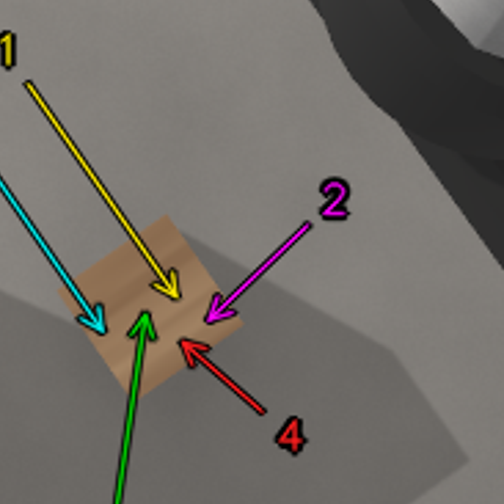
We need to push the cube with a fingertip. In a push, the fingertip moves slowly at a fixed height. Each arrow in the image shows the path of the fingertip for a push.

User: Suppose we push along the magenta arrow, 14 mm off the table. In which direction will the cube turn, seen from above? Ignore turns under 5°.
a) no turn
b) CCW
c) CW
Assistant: c
